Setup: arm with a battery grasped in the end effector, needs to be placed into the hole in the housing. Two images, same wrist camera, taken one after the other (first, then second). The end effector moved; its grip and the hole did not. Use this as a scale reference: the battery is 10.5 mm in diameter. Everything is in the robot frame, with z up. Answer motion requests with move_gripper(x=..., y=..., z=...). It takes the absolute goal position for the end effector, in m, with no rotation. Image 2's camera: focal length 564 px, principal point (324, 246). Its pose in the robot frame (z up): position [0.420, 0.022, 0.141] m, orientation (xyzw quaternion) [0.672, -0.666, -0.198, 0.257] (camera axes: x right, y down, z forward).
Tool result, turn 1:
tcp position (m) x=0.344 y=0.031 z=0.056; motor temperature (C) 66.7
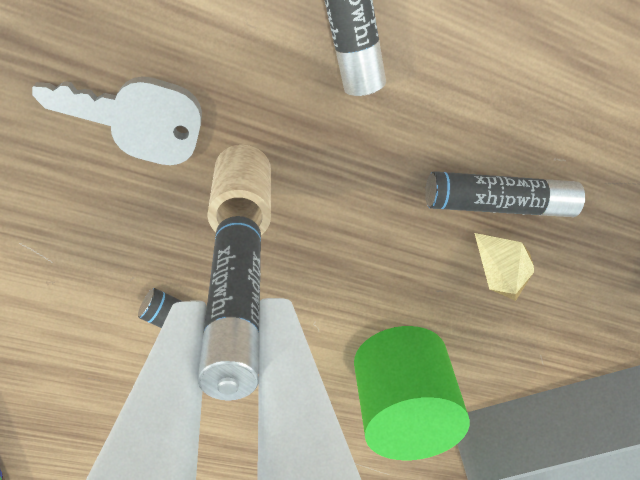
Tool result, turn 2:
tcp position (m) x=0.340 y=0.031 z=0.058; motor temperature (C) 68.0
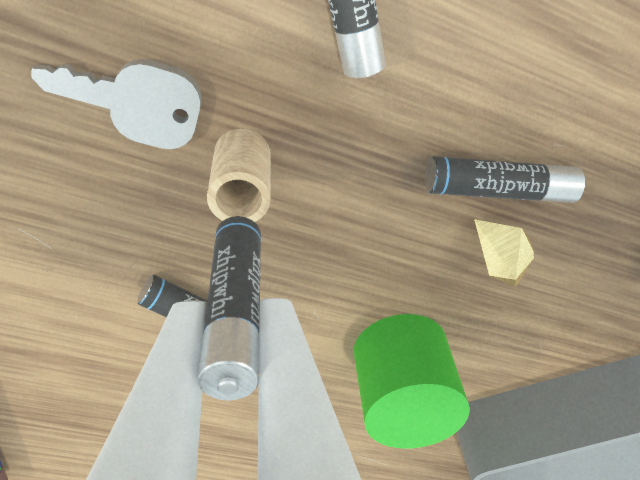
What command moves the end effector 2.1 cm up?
move_gripper(x=0.340, y=0.031, z=0.079)

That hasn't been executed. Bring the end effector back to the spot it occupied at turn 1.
move_gripper(x=0.344, y=0.031, z=0.056)
